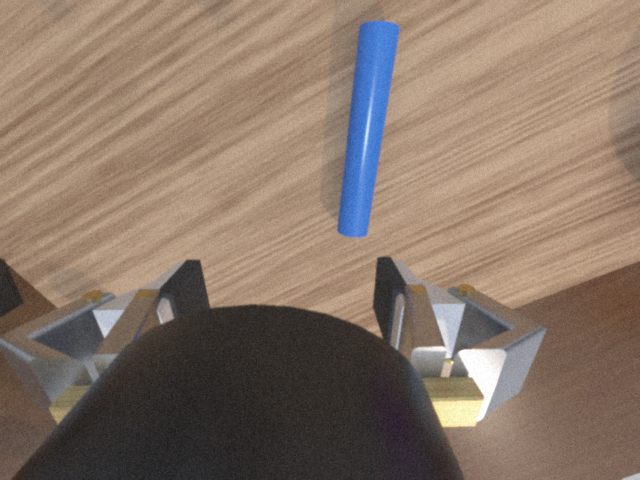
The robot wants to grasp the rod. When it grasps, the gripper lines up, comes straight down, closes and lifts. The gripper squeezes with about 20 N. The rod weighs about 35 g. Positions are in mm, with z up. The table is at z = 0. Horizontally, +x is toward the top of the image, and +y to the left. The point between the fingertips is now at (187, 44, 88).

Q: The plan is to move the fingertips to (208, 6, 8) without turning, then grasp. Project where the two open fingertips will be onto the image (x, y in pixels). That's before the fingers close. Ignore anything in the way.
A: (305, 189) and (408, 188)

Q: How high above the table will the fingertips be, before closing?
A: 8 mm

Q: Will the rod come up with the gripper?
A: Yes.
